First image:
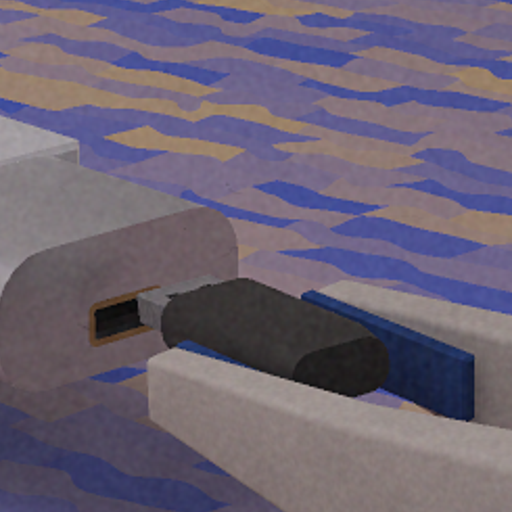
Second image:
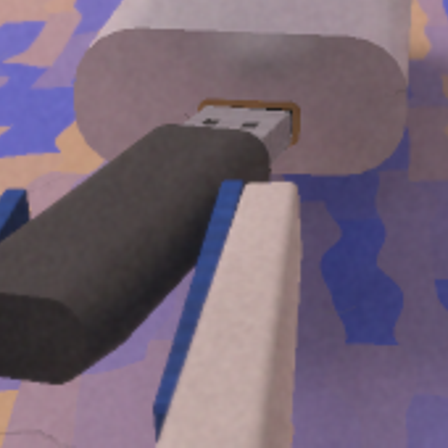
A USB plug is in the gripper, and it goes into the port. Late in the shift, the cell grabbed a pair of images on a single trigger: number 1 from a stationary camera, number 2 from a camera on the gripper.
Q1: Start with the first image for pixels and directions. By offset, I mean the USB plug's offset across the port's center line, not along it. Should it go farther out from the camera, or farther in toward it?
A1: Farther out from the camera, 1.1 mm.
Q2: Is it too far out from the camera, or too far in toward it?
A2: Too far in toward the camera, 1.1 mm.
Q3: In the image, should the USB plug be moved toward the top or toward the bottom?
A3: Bottom
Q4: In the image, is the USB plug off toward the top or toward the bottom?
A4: Top
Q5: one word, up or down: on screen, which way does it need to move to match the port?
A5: down
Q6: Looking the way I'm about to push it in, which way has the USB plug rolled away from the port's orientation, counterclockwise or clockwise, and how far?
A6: Counterclockwise, 4.4°.
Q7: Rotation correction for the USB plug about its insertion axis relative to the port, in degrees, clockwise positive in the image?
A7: +4.4
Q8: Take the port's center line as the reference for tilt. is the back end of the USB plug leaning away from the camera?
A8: no
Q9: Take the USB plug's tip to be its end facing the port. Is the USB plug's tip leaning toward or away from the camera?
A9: It's leaning away from the camera.
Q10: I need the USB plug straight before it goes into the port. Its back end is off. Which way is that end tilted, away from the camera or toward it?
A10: Toward the camera.
